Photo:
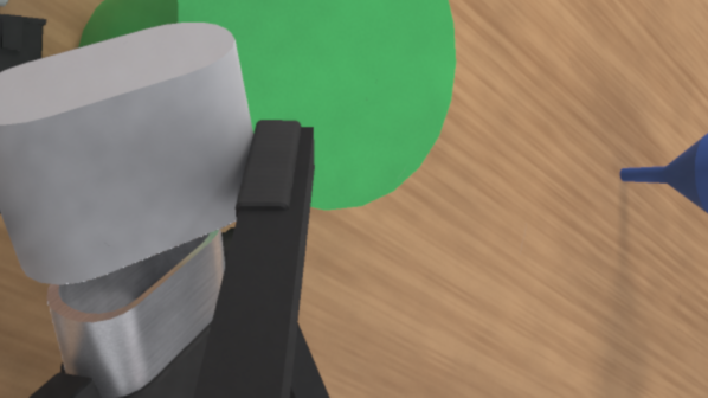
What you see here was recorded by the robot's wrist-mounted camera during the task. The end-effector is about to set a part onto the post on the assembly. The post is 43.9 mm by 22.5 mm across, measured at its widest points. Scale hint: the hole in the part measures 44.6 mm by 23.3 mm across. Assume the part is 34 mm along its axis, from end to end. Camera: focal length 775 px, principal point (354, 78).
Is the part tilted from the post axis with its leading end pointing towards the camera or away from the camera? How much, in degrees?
Towards, 3°
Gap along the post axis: 19 mm

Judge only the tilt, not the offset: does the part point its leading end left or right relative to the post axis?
Right

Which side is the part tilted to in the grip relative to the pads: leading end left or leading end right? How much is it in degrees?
Right, 7°
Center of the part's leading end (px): (145, 216)
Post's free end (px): (138, 255)
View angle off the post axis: 52°

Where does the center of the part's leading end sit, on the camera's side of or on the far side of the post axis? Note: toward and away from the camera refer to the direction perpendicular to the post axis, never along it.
Camera's side

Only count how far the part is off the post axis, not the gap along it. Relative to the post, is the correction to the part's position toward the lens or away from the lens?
Away from the lens

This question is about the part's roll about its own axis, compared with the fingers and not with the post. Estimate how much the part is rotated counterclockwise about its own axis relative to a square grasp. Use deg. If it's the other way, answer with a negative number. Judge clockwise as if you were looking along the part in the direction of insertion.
+30

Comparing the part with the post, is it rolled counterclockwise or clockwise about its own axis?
Clockwise

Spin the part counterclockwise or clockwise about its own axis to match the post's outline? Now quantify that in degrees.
Counterclockwise, 30°
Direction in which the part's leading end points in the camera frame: [0.11, 0.90, 0.43]
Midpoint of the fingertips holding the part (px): (142, 144)
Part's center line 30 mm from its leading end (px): (109, 86)
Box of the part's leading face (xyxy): [19, 161, 263, 284]
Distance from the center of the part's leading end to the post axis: 13 mm
